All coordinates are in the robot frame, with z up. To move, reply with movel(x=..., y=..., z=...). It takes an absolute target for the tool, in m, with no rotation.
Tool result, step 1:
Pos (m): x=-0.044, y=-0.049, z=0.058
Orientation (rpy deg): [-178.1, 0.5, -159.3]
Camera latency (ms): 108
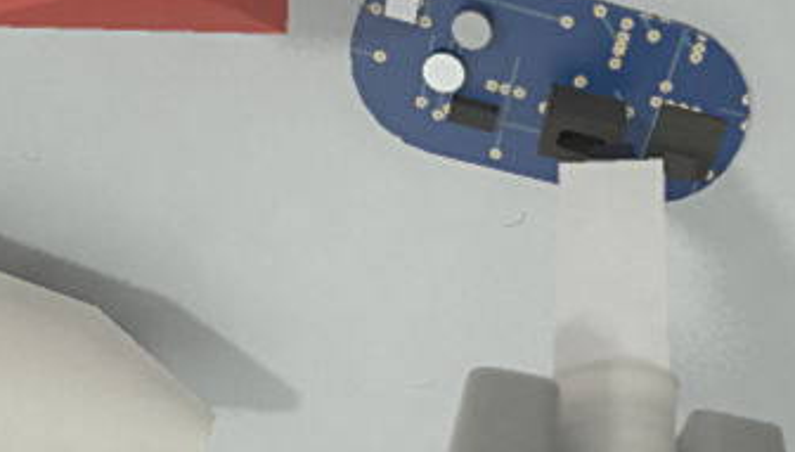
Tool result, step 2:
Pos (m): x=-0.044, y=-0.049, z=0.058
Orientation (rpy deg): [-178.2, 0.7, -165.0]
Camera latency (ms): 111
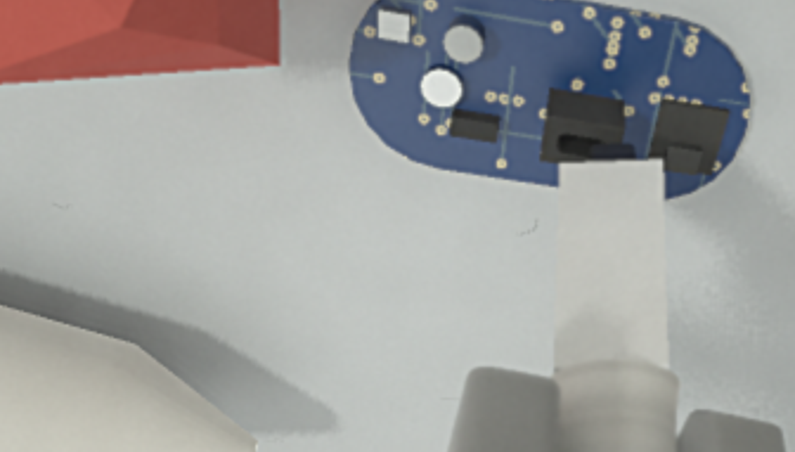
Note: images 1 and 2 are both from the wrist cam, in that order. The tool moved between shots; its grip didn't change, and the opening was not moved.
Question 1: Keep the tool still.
movel(x=-0.044, y=-0.049, z=0.058)
